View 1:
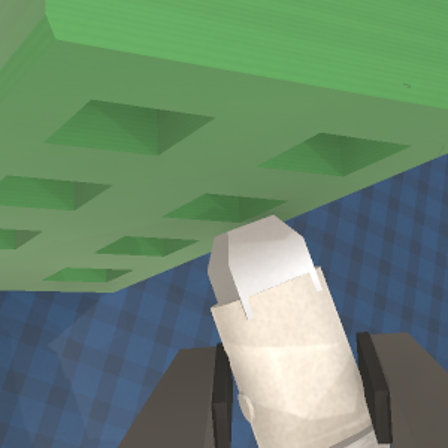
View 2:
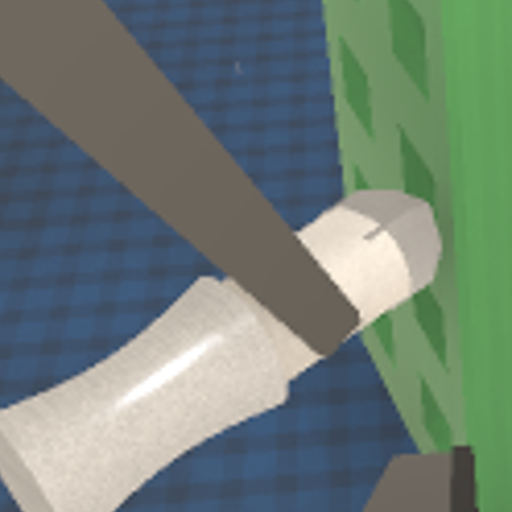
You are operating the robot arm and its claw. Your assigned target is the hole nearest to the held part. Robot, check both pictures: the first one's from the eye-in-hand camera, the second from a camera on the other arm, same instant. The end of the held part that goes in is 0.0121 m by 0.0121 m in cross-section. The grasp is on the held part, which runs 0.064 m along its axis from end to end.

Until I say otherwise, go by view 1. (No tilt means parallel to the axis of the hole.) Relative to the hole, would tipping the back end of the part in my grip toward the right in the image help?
No
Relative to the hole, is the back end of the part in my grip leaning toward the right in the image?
Yes
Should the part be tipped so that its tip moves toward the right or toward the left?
Its tip should move toward the right.
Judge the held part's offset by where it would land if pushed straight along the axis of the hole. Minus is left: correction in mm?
-3 mm
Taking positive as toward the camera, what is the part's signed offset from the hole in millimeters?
-4 mm
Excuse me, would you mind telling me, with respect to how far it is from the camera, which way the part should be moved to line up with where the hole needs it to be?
Nearer the camera
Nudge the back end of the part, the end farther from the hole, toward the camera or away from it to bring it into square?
Toward the camera
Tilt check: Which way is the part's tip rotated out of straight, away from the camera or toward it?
The tip is rotated 12° toward the camera.
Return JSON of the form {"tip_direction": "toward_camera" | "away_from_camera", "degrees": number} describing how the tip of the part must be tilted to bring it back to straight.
{"tip_direction": "away_from_camera", "degrees": 12}
